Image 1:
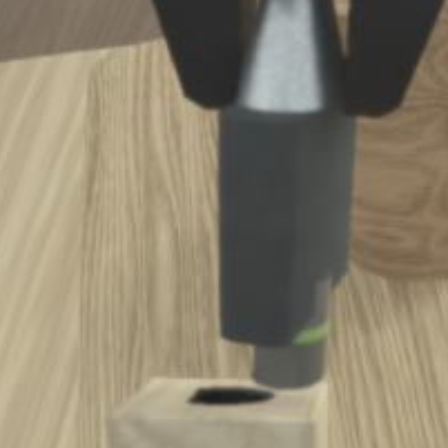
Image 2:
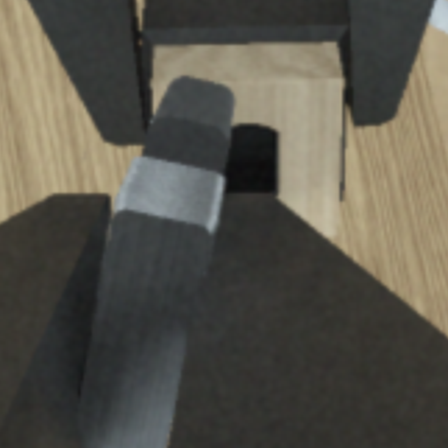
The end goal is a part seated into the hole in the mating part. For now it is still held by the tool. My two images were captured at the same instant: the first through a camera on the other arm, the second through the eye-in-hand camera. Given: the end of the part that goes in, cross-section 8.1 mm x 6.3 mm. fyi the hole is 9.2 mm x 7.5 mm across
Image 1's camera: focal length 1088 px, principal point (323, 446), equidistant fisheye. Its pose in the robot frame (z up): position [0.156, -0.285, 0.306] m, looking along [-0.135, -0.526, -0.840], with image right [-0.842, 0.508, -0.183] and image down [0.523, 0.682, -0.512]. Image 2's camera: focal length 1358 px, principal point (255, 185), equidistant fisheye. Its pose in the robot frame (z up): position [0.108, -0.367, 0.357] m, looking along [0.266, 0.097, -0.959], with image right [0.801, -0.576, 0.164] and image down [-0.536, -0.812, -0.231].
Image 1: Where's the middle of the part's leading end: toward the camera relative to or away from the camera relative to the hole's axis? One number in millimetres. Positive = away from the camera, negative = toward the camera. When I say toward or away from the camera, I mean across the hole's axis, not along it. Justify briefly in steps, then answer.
Image 1: tip at (285, 372), hole at (224, 395)
Image 2: tip at (188, 164), hole at (248, 164)
Let g be the gap along the axis, d the offset away from image 1's camera, and s the offset to the right in image 1
s ≈ 6.1 mm
In image 1 it looks 2.3 mm out along the axis: 0.98 g + 0.19 d - 0.01 s = 2.3
In image 2 it looks -0.3 mm out along the axis: 0.52 g + 0.85 d + 0.07 s = -0.3
Solving: g = 2.9 mm, d = -2.6 mm
Final answer: -2.6

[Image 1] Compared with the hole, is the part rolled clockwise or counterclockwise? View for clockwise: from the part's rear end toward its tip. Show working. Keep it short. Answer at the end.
Across its tip, its midline runs from (257, 367) to (314, 377)
Matched to the hole, that would run from (255, 370) to (316, 374)
So it's rolled about 13° clockwise
Final answer: clockwise

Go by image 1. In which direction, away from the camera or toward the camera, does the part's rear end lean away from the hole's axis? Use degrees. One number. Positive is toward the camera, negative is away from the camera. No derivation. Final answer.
+17

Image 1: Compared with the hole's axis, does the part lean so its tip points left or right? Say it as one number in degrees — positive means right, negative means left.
-1

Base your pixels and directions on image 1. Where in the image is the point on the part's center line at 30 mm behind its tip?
(294, 68)

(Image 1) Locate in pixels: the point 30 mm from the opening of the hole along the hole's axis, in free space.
(224, 95)

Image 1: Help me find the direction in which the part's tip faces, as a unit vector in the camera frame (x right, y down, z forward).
[-0.04, 0.86, 0.51]

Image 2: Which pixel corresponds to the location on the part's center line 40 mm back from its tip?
(151, 295)

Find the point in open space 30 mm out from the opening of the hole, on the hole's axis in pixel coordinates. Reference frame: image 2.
(258, 343)

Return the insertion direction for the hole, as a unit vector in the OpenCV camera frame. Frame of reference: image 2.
[-0.03, -0.53, 0.84]

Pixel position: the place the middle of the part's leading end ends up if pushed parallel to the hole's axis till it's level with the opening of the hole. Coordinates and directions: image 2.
(188, 150)

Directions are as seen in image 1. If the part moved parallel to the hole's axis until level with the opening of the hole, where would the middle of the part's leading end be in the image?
(285, 400)

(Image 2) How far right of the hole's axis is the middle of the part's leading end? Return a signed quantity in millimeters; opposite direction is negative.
-6.4

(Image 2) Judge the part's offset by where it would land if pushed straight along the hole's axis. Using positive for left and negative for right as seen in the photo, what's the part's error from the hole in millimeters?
+6.4 mm
